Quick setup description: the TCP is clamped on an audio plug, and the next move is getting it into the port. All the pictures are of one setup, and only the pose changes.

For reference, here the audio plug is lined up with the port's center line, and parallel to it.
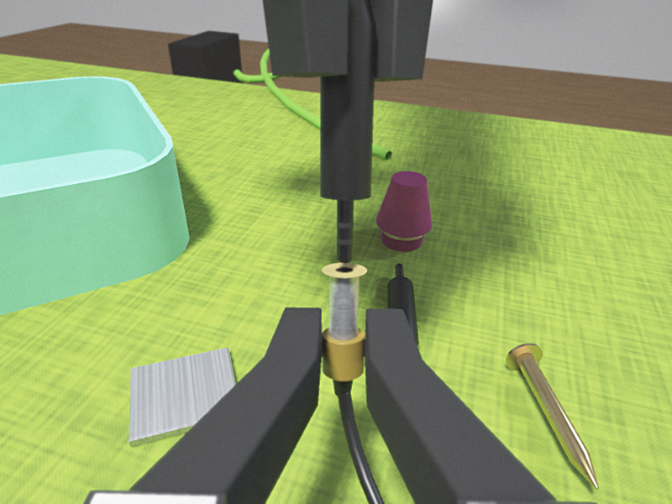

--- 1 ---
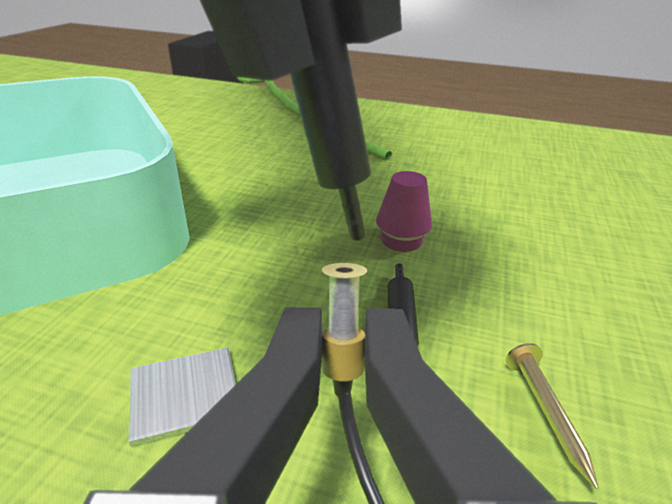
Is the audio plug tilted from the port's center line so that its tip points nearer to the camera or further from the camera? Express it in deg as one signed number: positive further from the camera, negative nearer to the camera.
17
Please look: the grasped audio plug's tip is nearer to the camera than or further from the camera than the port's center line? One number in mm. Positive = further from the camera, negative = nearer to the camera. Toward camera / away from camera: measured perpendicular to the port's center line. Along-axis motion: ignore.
-0.6
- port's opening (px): (344, 270)
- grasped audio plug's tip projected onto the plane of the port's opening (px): (357, 271)

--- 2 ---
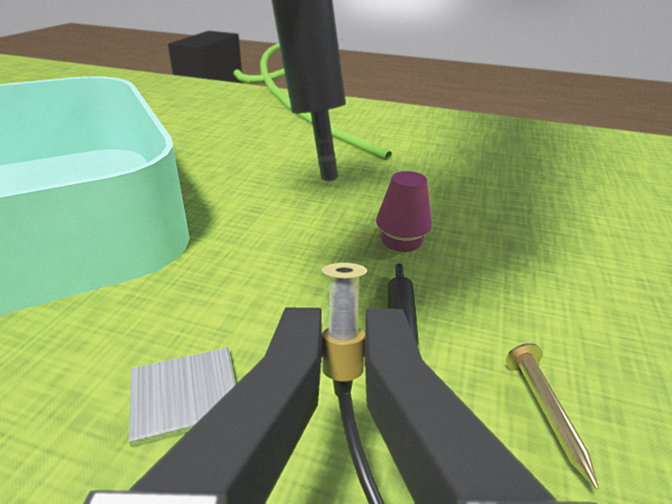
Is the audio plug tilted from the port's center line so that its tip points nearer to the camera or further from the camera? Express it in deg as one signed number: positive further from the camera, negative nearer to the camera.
8
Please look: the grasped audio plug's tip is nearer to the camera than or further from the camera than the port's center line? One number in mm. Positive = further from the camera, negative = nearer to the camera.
-0.9
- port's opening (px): (344, 270)
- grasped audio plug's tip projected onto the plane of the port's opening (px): (329, 271)

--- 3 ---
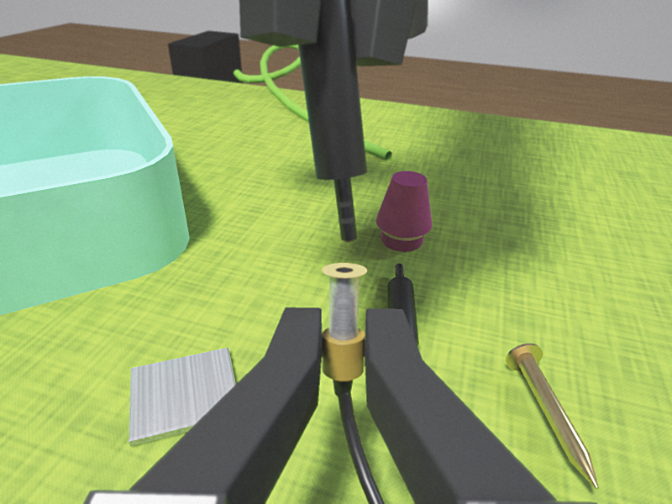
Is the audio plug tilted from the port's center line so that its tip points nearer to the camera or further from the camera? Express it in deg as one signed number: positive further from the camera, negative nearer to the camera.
2
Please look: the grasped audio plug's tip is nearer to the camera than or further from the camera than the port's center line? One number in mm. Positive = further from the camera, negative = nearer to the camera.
0.6
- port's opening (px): (344, 270)
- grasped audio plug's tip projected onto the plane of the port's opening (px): (348, 269)

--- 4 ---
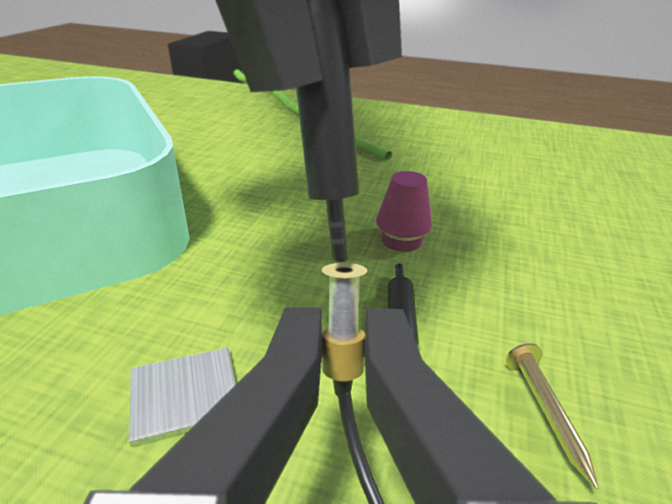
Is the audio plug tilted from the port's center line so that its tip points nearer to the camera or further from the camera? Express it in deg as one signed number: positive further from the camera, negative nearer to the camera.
0
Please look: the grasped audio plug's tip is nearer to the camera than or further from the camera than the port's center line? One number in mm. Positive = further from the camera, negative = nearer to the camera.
-0.9
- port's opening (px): (344, 270)
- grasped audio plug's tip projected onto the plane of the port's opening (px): (340, 271)

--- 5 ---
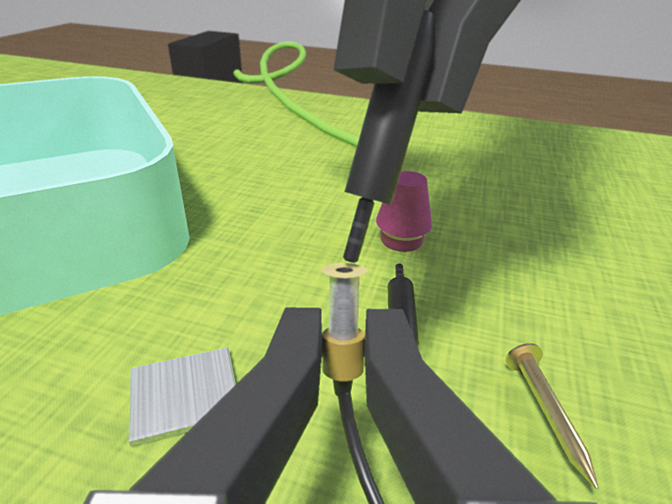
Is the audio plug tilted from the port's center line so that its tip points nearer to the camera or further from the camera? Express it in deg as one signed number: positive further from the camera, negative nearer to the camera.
-10
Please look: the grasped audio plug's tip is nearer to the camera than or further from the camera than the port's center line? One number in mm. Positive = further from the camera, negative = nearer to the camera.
1.8
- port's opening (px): (344, 270)
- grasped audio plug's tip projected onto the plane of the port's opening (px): (349, 267)
